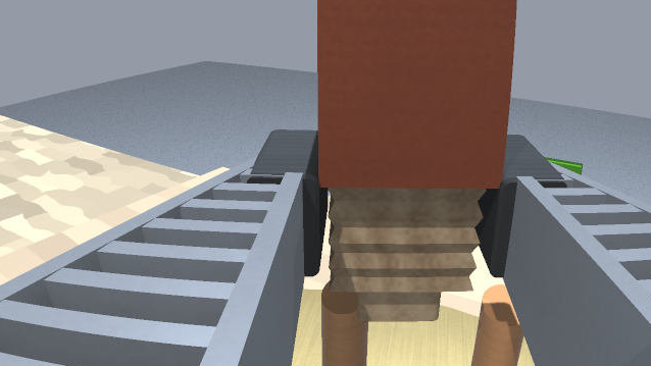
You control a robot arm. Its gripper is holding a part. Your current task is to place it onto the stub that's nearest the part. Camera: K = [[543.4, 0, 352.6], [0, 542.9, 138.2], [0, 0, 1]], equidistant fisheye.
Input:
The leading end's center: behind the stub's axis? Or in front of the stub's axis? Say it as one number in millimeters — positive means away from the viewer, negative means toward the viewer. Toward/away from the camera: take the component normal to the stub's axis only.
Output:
-1.5

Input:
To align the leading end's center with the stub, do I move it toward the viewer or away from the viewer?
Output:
away

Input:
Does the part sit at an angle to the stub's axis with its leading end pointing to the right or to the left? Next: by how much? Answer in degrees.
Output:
0 degrees

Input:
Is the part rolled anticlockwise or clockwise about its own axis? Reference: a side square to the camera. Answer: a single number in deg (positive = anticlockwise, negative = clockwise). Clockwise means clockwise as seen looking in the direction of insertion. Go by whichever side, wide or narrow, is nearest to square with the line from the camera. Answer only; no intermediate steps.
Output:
5

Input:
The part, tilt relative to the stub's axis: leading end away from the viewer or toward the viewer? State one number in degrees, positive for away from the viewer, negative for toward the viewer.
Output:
1

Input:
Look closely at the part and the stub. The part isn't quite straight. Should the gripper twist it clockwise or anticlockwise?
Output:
clockwise

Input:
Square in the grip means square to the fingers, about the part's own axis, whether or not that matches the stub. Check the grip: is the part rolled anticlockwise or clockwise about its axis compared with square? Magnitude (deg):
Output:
0 degrees

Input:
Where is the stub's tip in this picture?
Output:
[345, 292]

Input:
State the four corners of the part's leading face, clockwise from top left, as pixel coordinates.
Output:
[357, 264], [427, 264], [438, 322], [357, 322]

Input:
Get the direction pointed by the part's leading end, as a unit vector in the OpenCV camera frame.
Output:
[-0.01, 0.95, 0.31]

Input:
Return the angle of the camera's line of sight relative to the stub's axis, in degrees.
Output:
57 degrees

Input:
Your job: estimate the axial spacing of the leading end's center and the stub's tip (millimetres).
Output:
1.7 mm

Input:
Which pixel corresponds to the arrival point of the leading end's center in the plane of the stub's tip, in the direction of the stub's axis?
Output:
[394, 299]

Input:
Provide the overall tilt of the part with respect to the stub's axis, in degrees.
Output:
1 degree
